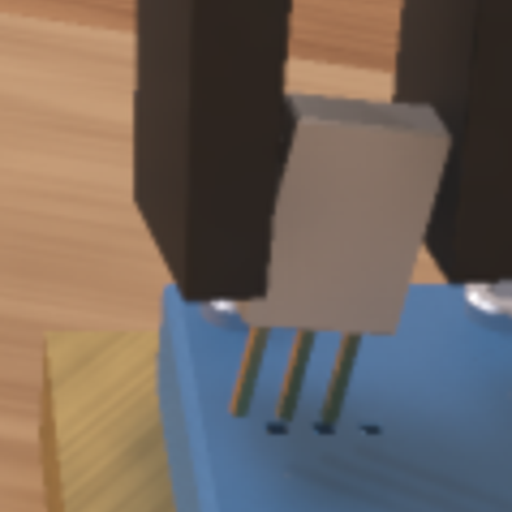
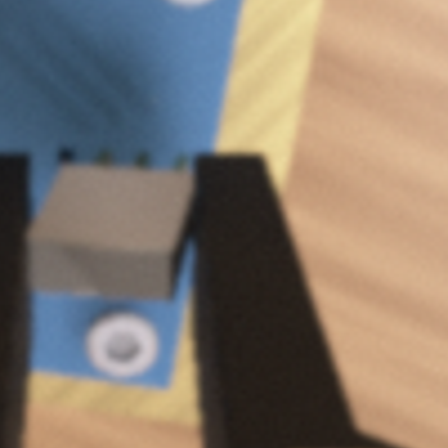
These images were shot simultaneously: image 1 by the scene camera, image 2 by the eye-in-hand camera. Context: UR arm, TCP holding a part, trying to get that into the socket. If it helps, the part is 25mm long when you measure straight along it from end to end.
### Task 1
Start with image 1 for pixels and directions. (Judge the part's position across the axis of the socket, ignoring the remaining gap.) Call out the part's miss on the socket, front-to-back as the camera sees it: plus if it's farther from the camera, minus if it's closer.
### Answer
-2.4 mm
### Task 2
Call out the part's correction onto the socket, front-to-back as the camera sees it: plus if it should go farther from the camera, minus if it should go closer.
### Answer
+2.4 mm
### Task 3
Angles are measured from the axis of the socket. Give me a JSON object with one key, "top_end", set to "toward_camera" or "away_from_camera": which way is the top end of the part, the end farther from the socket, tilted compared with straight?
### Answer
{"top_end": "away_from_camera"}
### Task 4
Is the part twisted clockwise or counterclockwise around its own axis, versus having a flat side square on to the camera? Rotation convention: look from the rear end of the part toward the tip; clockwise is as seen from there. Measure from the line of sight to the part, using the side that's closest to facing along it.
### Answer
counterclockwise
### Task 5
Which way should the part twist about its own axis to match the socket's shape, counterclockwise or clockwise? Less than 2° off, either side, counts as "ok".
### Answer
clockwise
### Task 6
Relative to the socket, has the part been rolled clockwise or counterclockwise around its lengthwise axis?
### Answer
counterclockwise
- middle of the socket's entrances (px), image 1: (324, 427)
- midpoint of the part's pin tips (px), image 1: (283, 416)
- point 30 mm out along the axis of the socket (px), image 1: (359, 56)
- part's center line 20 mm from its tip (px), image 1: (350, 173)
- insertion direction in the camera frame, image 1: [-0.09, 0.92, 0.38]
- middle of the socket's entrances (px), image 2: (103, 162)
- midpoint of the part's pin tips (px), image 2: (144, 157)
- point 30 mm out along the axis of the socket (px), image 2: (102, 313)
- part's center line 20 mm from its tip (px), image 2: (108, 246)
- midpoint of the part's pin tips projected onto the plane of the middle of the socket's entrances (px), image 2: (144, 149)
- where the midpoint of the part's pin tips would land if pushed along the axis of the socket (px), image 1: (281, 440)
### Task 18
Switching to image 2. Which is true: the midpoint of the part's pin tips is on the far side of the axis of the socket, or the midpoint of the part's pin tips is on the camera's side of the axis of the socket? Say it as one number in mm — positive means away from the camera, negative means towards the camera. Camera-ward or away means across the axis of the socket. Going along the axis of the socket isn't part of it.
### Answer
-1.2
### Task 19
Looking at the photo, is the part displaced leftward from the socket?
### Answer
No
